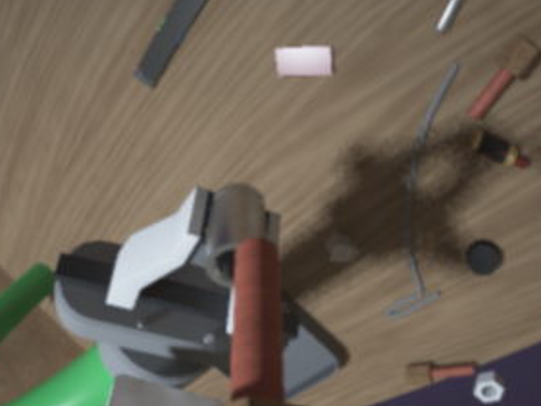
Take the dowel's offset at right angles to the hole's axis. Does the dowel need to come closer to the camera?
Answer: No.

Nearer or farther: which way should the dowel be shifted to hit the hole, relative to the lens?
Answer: Farther

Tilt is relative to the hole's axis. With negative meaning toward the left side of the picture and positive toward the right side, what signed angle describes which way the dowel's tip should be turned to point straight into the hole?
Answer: -2°

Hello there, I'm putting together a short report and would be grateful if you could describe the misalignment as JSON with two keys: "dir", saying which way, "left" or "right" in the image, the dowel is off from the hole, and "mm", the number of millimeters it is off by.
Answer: {"dir": "right", "mm": 6.3}
